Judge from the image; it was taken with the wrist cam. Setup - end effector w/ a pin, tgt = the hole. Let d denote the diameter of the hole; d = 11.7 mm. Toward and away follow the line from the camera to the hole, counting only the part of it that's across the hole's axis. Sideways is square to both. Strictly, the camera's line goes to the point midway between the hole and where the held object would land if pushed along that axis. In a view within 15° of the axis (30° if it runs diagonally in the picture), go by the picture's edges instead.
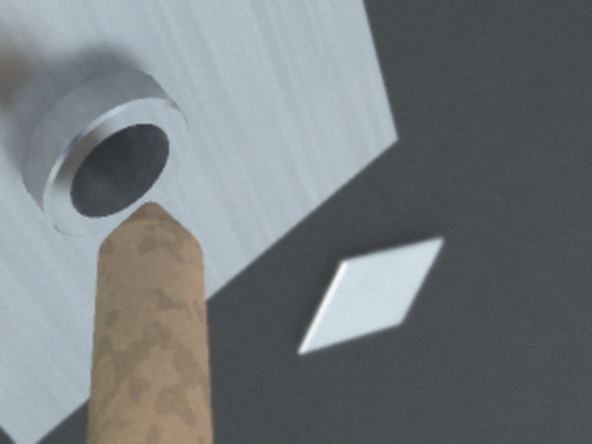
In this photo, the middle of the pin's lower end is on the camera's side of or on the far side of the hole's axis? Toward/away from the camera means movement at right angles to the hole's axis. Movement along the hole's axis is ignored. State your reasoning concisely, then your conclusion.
Tip at (150, 210), hole at (121, 171)
Gap along the axis ≈ 3.4 mm
Pushed straight in, it lands at (133, 187)
Its miss has a component of 20.5 px away from the camera
Scale that way ≈ 5.75 px/mm
Offset = 20.5 / 5.75 = 3.6 mm
Answer: Far side

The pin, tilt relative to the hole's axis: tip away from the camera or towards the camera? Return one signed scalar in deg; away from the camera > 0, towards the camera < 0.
19
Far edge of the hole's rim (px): (141, 197)
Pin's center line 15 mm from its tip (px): (150, 339)
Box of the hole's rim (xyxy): [70, 123, 169, 217]
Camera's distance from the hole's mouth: 11.7 cm
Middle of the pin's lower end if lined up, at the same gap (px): (138, 193)
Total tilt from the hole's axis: 33 degrees
